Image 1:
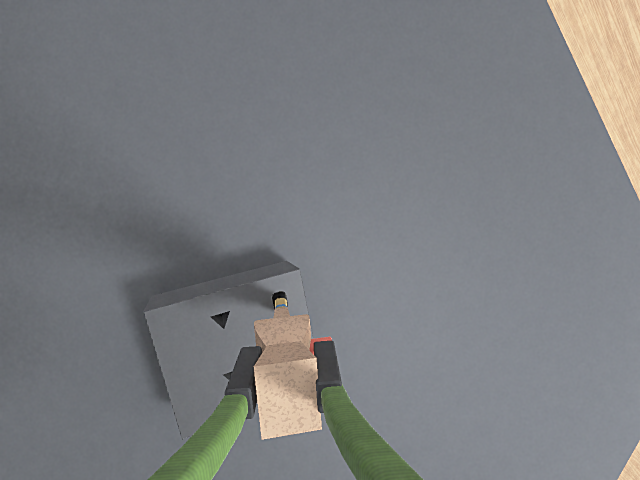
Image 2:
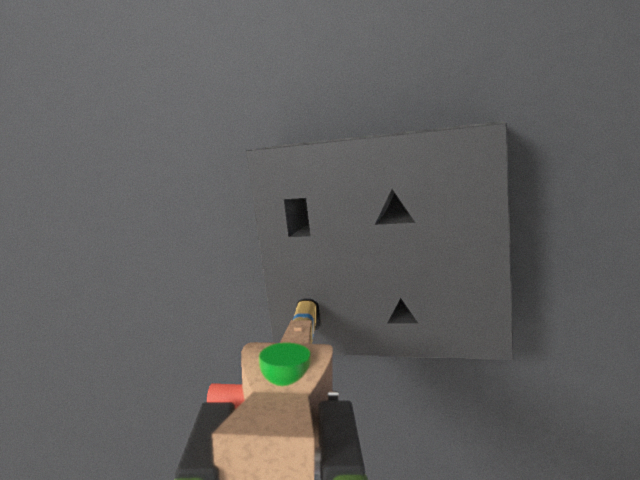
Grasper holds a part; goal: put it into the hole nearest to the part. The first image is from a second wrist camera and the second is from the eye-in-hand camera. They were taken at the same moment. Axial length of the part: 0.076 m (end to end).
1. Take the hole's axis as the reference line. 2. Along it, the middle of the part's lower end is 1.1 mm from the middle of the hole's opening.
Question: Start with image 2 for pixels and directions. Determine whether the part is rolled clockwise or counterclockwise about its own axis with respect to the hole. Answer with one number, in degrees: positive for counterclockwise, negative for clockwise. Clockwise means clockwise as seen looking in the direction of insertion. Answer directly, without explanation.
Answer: -7
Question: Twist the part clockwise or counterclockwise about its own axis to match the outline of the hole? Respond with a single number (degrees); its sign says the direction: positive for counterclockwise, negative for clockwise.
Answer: 7
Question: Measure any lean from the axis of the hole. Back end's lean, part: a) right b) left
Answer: a
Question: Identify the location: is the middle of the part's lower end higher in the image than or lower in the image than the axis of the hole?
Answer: Higher
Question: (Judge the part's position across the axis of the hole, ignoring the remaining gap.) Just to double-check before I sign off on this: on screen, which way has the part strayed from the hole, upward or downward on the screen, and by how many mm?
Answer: Upward, 2 mm
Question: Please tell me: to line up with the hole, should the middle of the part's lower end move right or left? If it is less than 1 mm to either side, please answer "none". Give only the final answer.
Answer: none
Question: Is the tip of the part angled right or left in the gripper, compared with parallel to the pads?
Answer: Right
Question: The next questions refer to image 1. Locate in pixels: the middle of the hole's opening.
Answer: [279, 301]
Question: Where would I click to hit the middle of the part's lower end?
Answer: [280, 304]
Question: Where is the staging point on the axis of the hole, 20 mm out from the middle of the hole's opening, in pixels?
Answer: [290, 314]
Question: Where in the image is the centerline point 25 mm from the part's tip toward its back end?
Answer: [282, 323]
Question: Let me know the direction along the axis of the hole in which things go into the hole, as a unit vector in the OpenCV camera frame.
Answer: [-0.35, -0.11, 0.93]
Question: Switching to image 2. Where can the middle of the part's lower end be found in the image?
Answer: [307, 311]
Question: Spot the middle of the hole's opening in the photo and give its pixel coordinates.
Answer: [308, 314]
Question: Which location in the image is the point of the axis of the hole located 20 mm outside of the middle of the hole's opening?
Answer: [287, 341]
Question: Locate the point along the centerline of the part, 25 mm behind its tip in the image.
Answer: [298, 347]
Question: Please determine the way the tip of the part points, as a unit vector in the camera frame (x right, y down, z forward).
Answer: [0.07, -0.25, 0.97]
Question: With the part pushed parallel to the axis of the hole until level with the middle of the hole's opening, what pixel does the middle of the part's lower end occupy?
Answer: [308, 309]
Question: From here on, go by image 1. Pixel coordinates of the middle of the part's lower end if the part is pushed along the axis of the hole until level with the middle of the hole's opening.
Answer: [280, 304]
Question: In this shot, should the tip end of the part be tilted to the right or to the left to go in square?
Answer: It should be tilted to the left.
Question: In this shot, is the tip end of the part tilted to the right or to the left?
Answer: It's tilted to the right.
